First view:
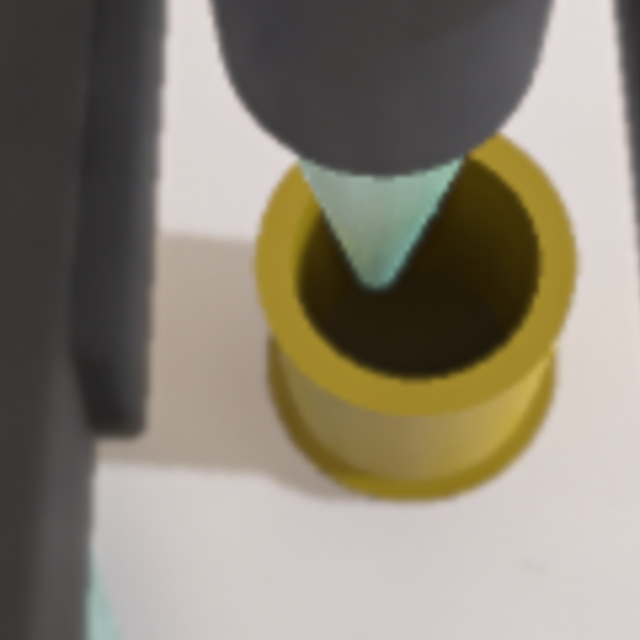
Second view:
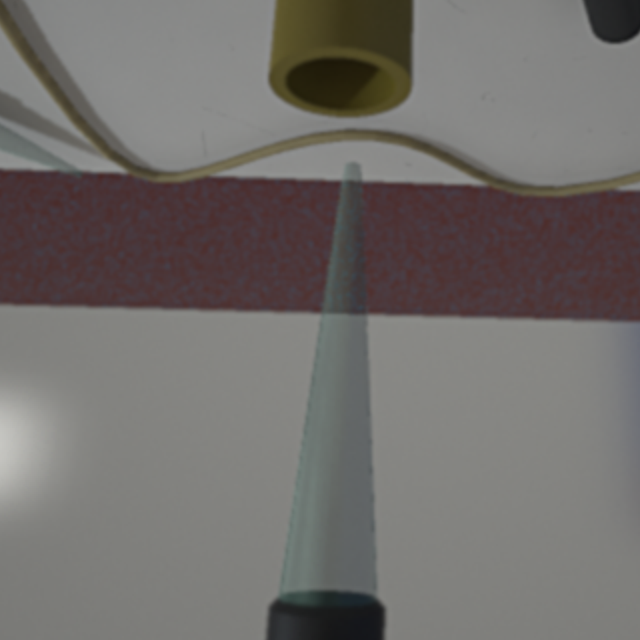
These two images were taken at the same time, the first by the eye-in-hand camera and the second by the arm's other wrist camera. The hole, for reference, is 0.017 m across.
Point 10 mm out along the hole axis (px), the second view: [337, 145]
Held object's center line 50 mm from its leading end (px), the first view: [379, 57]
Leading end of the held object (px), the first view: [376, 269]
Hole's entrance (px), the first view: [416, 261]
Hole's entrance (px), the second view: [340, 85]
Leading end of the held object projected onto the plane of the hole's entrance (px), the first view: [378, 302]

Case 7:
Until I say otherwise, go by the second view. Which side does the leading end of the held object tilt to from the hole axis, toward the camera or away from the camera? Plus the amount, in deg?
Toward, 2°
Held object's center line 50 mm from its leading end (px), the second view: [330, 553]
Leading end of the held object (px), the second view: [353, 165]
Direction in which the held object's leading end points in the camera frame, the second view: [0.03, -0.94, 0.35]
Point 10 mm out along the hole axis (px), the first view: [417, 236]
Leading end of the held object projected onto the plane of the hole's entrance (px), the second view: [357, 76]

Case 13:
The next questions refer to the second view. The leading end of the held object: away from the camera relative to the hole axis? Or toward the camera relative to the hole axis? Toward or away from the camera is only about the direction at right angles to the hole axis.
Toward
